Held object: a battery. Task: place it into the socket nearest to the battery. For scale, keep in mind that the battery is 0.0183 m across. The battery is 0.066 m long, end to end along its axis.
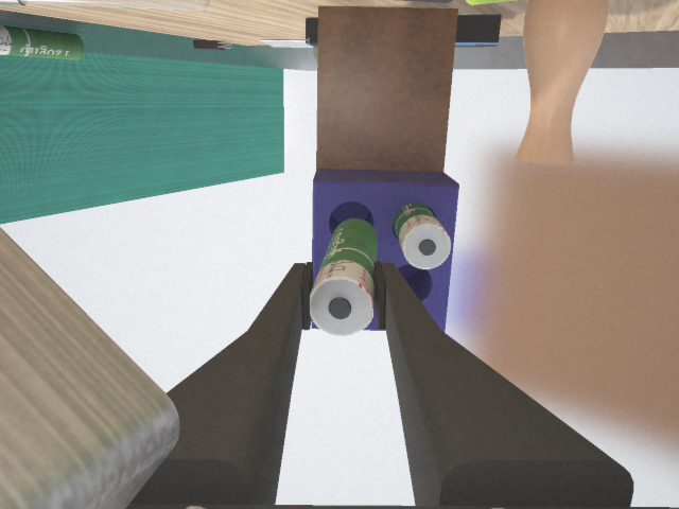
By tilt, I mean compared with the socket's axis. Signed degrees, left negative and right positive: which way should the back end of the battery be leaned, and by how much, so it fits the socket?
+5°
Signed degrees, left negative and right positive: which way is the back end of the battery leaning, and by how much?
-5°
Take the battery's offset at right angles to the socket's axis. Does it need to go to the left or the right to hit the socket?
left
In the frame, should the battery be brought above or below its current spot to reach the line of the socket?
Above
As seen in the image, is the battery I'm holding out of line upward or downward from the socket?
downward
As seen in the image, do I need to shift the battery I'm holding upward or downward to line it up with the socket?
upward
